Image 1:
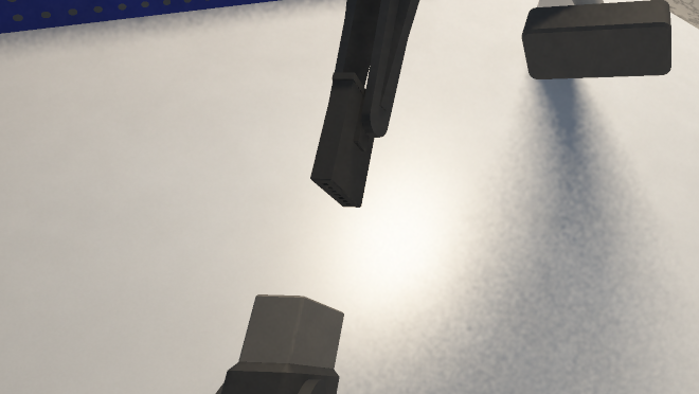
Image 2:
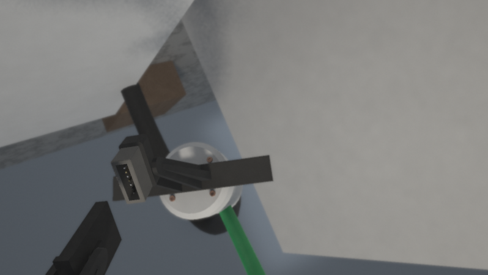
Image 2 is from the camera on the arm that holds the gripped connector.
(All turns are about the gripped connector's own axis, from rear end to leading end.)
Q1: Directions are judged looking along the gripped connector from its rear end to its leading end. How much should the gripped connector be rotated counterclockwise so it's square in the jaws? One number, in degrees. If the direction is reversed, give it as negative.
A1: -10
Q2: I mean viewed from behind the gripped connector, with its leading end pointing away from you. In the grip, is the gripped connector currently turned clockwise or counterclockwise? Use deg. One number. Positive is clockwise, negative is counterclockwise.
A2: -10
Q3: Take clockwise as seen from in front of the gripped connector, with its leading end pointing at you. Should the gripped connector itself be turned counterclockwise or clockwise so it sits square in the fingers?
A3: Counterclockwise
